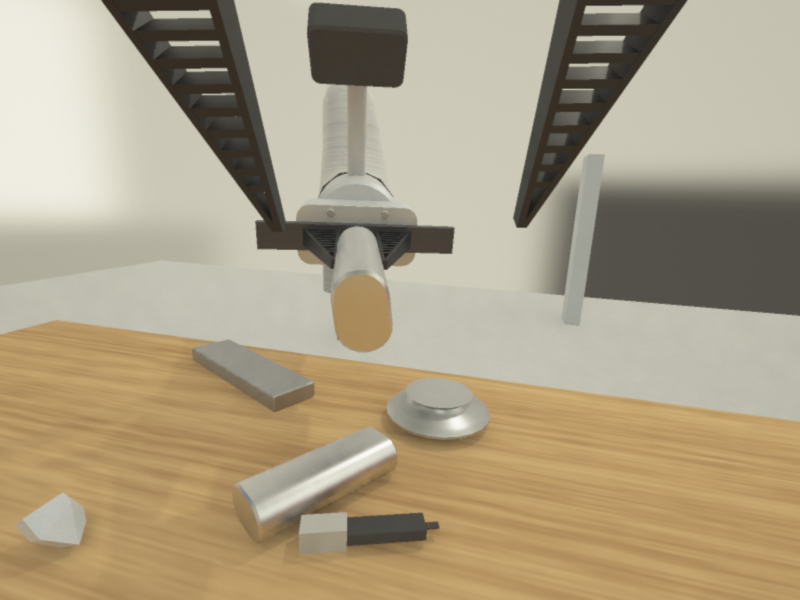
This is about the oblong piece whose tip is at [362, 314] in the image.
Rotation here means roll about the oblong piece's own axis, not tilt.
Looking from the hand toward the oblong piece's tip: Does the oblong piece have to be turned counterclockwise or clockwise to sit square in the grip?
counterclockwise
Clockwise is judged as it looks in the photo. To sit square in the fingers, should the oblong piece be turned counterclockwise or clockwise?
clockwise
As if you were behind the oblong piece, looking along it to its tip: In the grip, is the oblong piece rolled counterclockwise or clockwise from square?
clockwise
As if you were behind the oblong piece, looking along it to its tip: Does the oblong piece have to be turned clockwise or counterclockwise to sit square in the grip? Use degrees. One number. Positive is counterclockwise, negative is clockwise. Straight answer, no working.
8
